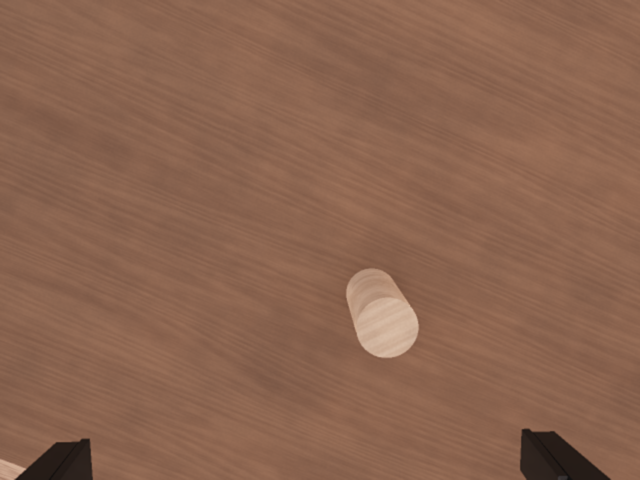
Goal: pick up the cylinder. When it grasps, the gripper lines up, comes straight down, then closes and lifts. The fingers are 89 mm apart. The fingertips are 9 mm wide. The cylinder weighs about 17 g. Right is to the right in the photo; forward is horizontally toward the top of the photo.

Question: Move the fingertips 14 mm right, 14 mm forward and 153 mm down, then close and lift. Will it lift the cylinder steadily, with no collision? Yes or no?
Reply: No

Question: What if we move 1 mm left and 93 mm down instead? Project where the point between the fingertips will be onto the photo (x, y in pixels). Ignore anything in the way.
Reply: (303, 324)
